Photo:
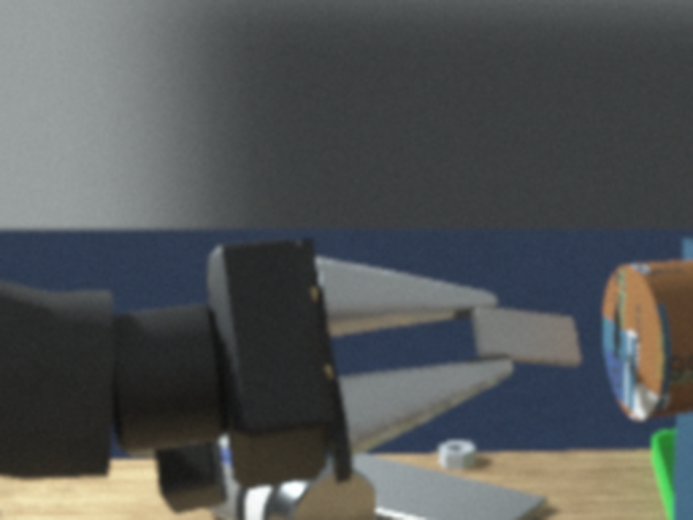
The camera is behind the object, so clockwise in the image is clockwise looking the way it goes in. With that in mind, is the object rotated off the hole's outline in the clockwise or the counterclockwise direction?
It's rotated off in the counterclockwise direction.
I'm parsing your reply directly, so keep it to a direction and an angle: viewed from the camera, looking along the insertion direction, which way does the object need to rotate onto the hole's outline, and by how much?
clockwise 44°
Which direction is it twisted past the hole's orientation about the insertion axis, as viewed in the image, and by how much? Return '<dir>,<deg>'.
counterclockwise,44
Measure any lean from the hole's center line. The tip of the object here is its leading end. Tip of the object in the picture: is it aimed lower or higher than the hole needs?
lower
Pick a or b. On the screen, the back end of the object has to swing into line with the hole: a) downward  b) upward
a
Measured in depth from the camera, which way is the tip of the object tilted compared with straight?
Away from the camera
